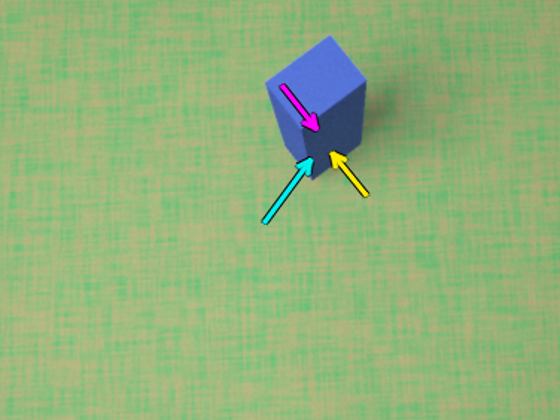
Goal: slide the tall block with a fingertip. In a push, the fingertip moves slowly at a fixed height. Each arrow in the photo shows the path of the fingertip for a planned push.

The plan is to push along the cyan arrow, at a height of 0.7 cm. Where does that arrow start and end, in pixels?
From (265, 221) to (310, 160)

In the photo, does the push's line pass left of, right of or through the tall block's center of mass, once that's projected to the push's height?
Through it

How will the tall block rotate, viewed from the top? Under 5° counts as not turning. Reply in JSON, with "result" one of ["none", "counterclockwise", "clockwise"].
{"result": "none"}
